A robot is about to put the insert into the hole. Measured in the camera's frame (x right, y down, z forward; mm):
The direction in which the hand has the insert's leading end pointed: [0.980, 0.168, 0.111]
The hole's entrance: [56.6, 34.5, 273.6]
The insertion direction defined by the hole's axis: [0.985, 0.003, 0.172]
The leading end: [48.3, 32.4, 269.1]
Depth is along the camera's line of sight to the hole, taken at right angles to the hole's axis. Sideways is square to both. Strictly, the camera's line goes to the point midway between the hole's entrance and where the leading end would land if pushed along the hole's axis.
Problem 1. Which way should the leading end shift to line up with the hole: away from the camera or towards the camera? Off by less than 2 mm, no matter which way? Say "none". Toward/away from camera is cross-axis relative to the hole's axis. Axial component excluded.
Away
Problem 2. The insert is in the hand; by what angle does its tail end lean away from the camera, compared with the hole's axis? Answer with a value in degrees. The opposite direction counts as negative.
+2
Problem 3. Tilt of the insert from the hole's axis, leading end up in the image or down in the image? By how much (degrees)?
Down, 10 deg
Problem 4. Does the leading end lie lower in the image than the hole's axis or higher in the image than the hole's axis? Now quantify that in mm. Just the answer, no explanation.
Higher, 1.7 mm
